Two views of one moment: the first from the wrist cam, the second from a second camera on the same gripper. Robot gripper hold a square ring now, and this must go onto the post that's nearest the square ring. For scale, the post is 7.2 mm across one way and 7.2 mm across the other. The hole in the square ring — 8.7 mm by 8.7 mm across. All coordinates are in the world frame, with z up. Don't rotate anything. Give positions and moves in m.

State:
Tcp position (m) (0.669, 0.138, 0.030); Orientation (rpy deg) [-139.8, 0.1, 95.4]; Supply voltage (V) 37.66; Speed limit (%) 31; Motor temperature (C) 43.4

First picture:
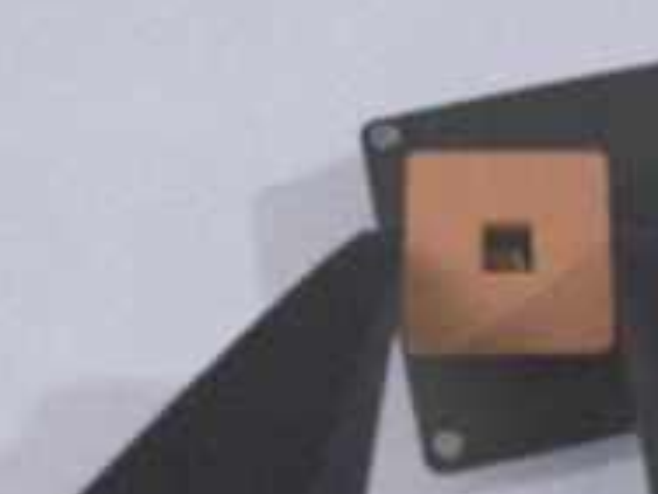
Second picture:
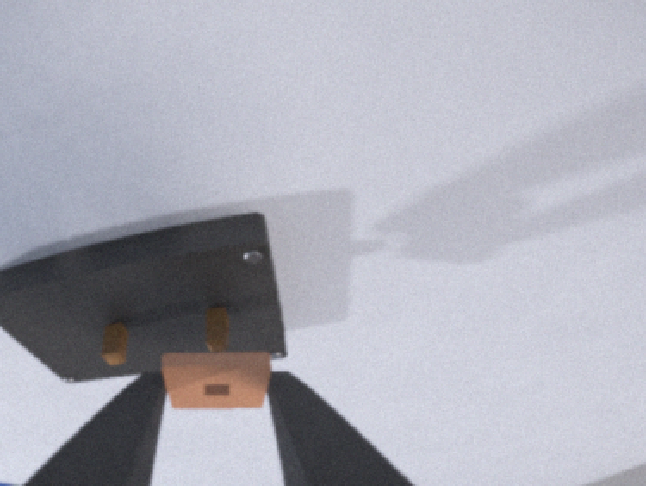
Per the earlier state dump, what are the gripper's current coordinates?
(0.669, 0.138, 0.030)

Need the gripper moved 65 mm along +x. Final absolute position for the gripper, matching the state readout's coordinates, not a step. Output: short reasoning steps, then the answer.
Now at (0.669, 0.138, 0.030)
Move by (0.065, 0.000, 0.000)
x: 0.669 + 0.065 = 0.734
y: 0.138 + 0.000 = 0.138
z: 0.030 + 0.000 = 0.030
=> (0.734, 0.138, 0.030)

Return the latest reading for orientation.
[-139.8, 0.1, 95.4]
